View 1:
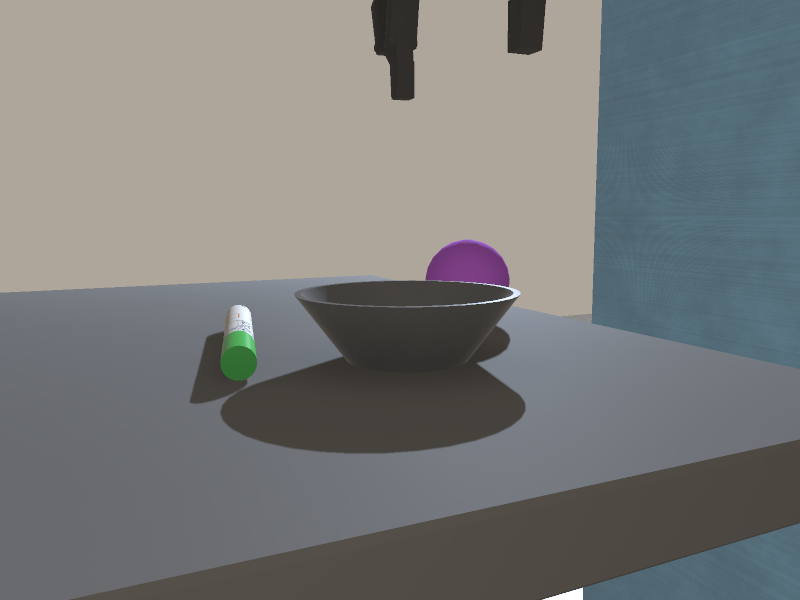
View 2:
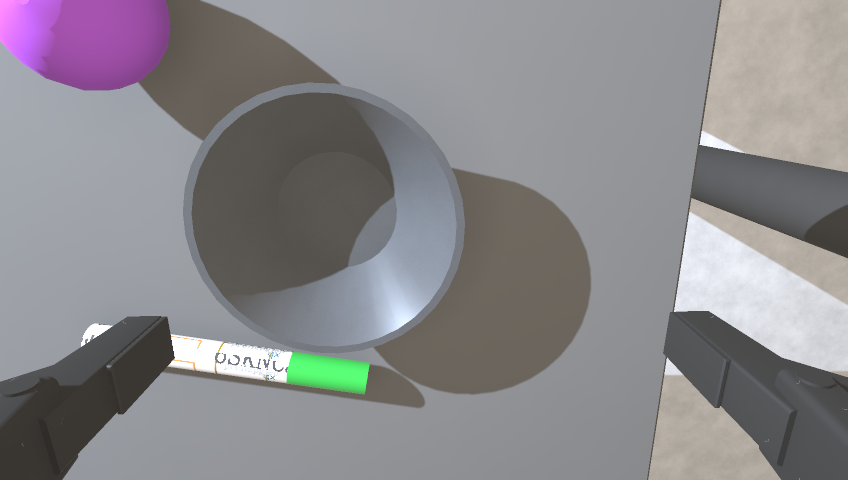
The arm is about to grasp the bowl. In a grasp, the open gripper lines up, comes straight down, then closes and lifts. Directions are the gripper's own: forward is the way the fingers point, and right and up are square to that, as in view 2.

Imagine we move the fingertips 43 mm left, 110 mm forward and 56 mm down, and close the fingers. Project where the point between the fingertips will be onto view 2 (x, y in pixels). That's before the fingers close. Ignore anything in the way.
(327, 326)

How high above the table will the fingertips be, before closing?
24 mm

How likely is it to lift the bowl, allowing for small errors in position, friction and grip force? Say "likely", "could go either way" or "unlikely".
unlikely

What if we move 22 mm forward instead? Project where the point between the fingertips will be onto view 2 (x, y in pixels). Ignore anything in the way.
(419, 291)

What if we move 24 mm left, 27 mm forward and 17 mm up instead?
(325, 222)

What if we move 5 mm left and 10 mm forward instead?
(397, 314)

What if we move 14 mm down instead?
(420, 393)
